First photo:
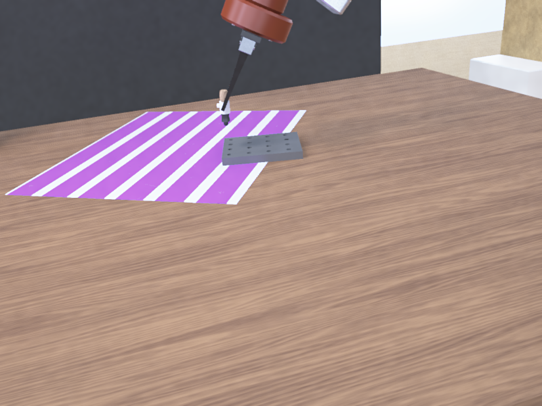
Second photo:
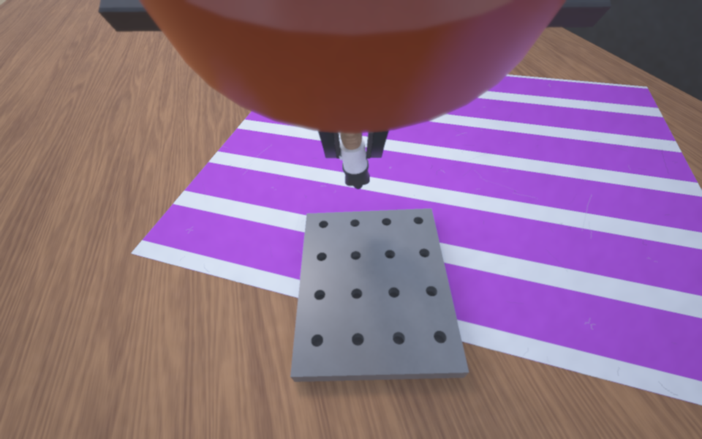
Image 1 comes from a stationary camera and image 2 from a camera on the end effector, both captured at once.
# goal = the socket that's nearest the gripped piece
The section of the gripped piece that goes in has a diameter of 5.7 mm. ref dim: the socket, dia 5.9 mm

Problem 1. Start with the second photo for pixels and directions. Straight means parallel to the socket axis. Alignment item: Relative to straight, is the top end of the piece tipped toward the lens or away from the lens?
The top end is tipped 3° toward the lens.
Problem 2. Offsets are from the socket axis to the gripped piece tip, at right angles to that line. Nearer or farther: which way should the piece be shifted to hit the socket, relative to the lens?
Nearer
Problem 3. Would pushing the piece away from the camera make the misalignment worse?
Yes
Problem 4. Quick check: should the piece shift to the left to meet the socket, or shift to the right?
It should shift to the left.
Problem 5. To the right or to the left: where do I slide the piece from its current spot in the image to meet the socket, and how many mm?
To the left, 3.2 mm
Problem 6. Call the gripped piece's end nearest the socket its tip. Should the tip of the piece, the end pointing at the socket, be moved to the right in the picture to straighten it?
No
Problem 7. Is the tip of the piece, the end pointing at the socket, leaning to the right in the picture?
Yes
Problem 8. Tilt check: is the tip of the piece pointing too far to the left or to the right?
right
